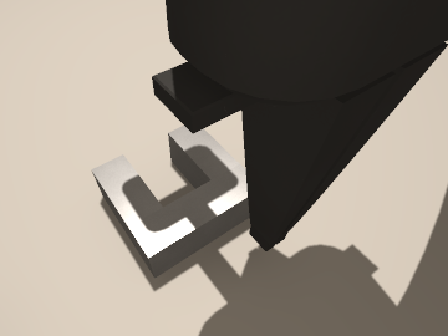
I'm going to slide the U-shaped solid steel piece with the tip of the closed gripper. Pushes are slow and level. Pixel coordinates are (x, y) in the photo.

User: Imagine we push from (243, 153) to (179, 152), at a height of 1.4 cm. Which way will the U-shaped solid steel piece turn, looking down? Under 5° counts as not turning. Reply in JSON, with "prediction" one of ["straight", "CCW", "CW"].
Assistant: {"prediction": "CCW"}
